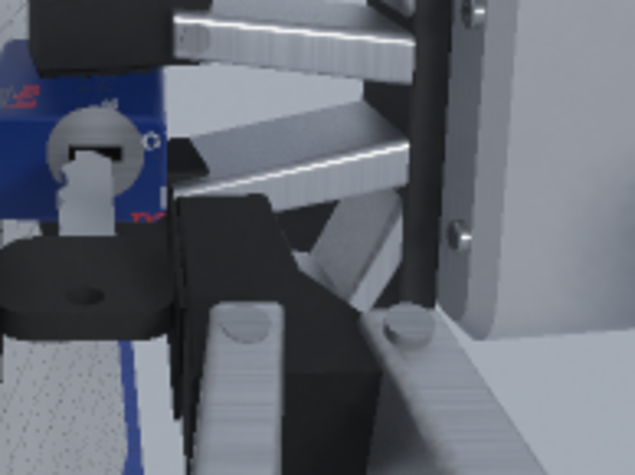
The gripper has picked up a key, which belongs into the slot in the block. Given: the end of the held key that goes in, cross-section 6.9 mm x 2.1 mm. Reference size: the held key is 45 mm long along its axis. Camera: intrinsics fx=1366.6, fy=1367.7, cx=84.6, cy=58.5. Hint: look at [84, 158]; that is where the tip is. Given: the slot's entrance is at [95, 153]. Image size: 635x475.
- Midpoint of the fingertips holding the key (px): [84, 252]
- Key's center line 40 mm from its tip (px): [85, 302]
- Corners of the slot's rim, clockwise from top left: [68, 144], [122, 145], [122, 162], [68, 162]
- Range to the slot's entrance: 18.1 cm
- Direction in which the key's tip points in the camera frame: [0.00, -0.30, 0.95]
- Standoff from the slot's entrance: 2.3 mm
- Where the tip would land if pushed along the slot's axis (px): [84, 153]
